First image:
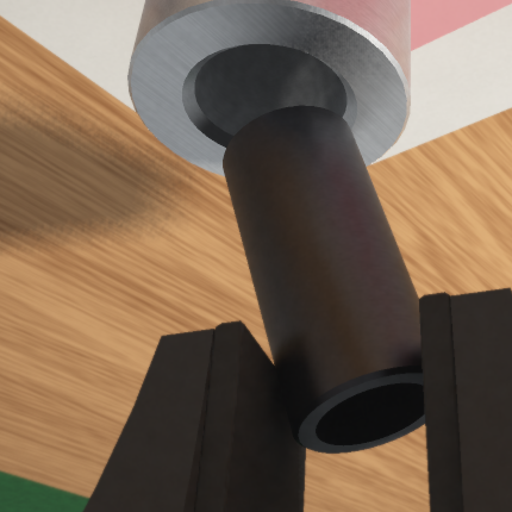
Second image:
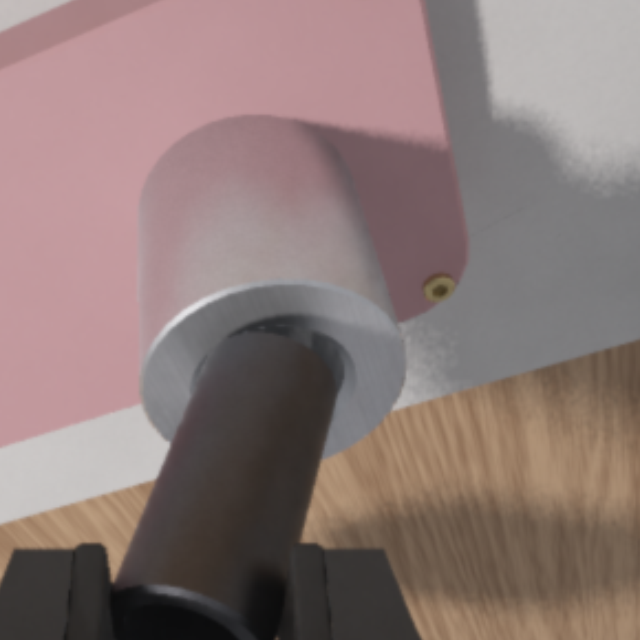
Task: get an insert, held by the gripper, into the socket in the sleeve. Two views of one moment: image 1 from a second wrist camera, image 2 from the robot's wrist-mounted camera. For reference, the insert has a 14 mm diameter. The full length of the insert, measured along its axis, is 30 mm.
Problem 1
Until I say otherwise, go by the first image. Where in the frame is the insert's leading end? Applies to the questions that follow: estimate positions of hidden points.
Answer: (289, 155)
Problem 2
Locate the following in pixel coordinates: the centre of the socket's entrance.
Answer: (270, 106)
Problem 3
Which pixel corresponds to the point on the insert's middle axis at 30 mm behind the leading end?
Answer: (374, 411)
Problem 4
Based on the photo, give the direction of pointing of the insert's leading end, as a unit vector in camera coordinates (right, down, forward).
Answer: [-0.28, -0.75, 0.60]
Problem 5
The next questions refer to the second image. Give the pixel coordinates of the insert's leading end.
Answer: (269, 385)
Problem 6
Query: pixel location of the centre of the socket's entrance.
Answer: (273, 388)
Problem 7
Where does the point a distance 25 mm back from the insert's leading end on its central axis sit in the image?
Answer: (202, 586)
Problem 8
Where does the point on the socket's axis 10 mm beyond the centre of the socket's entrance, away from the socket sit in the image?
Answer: (283, 458)
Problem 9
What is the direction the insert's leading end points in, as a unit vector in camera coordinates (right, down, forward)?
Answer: [0.28, -0.71, 0.65]
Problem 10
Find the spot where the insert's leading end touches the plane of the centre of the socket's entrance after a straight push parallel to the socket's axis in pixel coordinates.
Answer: (265, 362)
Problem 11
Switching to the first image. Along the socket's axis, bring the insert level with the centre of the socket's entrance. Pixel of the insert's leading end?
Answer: (291, 128)
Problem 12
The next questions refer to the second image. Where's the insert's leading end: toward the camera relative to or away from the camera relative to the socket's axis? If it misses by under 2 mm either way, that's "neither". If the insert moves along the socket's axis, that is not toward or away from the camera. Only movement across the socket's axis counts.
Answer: toward
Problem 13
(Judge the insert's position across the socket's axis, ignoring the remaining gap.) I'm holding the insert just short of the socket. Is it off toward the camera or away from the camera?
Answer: It's off toward the camera.
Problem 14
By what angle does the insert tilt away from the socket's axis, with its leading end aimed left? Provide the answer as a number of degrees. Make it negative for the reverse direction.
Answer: -19
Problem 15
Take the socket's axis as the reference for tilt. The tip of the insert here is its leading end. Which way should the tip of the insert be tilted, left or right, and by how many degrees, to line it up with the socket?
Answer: Left, 19 degrees
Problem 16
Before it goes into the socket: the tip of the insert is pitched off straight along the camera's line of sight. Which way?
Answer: Away from the lens
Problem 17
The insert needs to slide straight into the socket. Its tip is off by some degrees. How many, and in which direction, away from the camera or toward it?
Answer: 4 degrees, away from the camera.
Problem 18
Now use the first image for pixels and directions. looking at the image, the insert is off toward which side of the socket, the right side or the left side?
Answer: the right side
